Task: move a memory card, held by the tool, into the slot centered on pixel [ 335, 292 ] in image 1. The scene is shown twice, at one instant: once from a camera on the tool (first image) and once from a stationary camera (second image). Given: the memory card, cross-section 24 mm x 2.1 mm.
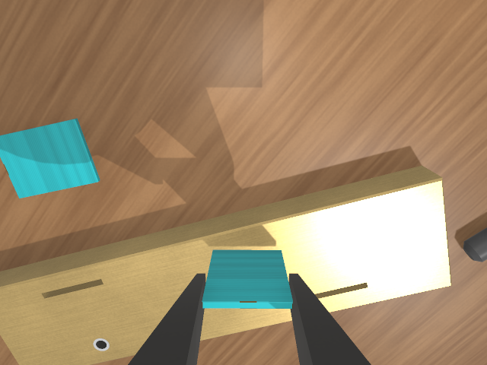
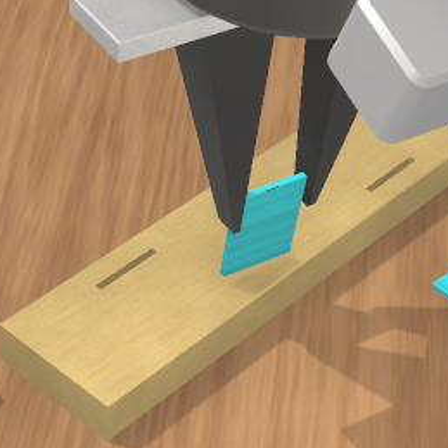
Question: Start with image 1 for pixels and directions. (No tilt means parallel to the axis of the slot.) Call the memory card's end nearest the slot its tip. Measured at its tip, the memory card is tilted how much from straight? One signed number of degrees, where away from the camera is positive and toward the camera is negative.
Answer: +4.7°
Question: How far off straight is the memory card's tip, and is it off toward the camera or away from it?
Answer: 4.7°, away from the camera
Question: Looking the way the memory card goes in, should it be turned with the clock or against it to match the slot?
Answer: Against it
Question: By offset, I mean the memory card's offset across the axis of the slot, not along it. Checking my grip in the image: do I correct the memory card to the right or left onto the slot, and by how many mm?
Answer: Right, 27.9 mm
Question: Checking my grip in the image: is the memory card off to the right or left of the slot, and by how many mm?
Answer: Left, 27.9 mm
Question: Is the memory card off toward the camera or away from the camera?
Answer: toward the camera
